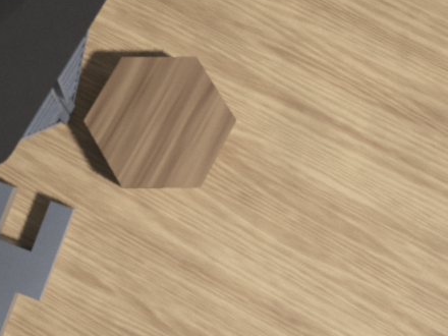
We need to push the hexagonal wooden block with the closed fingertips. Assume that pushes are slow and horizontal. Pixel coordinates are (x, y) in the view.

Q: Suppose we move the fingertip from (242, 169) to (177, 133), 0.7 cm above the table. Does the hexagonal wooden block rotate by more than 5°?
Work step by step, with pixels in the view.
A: In the view, it goes mostly left.
The center of mass is at (158, 124).
The push's line passes through the center of mass.
Pushing left, through the center of mass, slides it with almost no turn.
Answer: No
